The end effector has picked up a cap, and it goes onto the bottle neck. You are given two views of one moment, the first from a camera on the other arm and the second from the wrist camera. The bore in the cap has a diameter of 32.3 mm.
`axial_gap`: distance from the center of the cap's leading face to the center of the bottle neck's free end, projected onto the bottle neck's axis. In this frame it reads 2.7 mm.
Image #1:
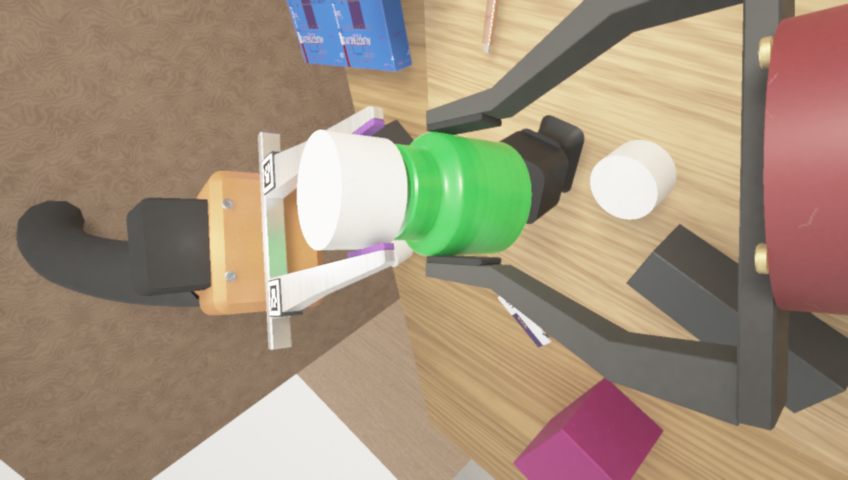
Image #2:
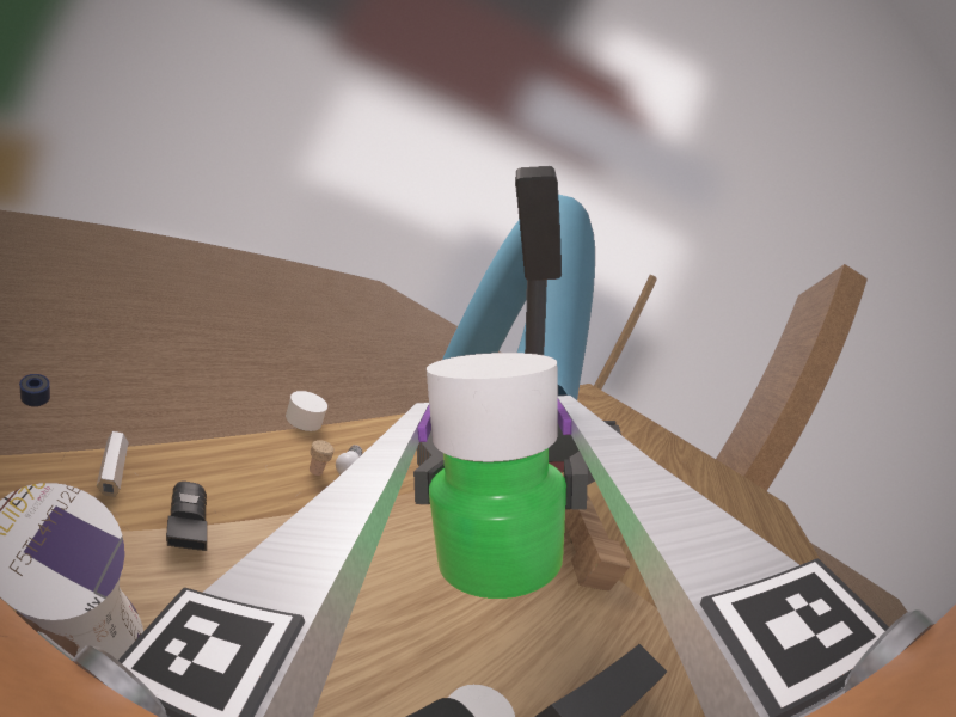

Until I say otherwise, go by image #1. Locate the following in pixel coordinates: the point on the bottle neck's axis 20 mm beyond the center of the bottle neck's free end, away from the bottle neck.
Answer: (330, 189)
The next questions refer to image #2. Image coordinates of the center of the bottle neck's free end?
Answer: (495, 441)
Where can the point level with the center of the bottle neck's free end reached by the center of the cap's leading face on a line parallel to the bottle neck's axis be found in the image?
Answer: (495, 444)
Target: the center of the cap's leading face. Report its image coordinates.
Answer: (495, 435)
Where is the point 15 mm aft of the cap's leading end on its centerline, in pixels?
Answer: (492, 384)
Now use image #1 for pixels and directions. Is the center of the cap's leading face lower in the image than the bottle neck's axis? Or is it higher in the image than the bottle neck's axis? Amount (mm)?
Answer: 1 mm lower
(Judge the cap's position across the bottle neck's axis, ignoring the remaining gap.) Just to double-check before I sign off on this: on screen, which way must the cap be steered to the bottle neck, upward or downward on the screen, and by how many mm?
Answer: Upward, 1 mm
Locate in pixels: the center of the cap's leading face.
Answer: (379, 194)
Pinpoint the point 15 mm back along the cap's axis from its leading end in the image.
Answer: (334, 191)
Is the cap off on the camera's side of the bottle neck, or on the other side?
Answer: the other side
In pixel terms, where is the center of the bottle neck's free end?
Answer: (390, 192)
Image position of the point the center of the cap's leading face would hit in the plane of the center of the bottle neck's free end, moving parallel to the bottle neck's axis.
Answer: (386, 194)
